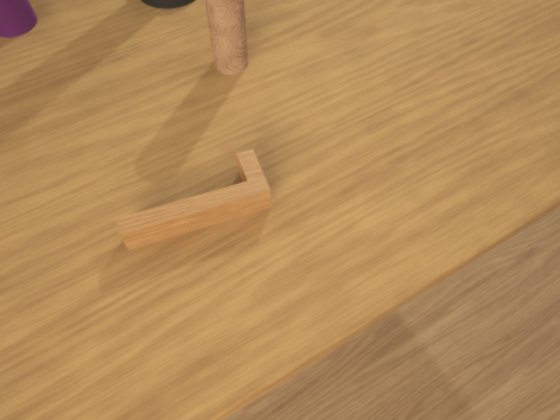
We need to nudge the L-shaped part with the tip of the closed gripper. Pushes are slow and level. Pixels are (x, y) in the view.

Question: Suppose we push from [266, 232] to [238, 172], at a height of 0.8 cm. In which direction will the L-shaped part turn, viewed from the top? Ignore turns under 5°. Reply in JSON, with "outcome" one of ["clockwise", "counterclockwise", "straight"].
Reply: {"outcome": "counterclockwise"}
